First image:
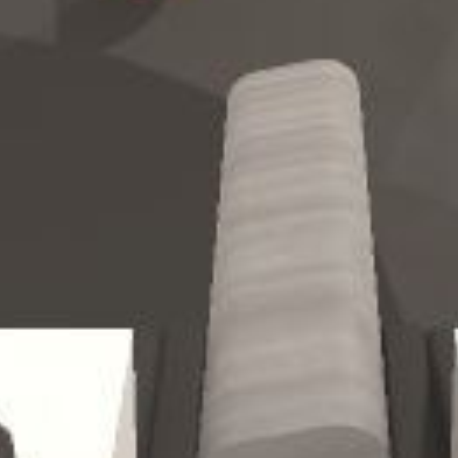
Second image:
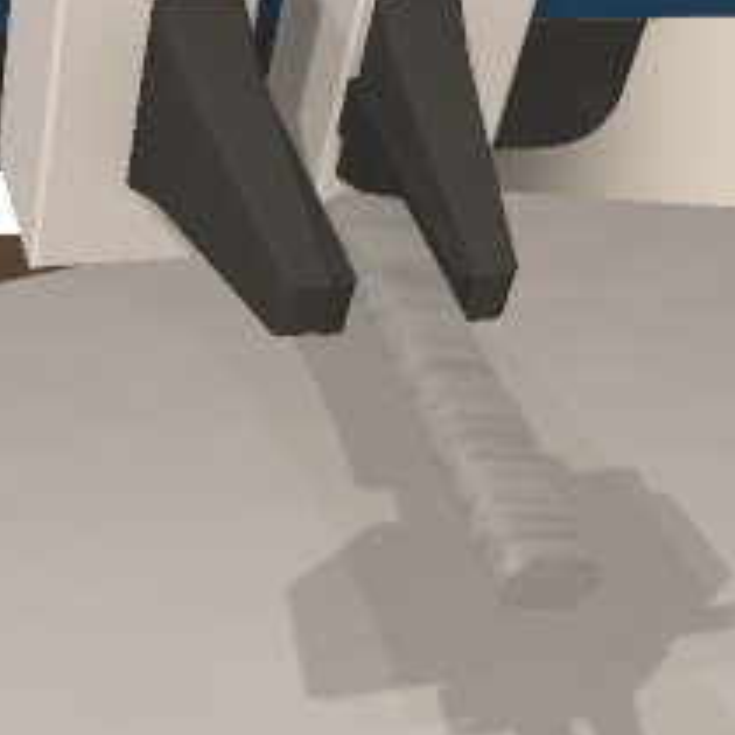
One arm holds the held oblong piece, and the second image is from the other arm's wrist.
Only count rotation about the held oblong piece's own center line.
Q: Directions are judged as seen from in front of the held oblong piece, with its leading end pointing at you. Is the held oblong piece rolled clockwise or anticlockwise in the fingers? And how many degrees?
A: Clockwise, 12 degrees
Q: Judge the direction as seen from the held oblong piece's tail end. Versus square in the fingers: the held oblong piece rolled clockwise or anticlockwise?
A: Anticlockwise
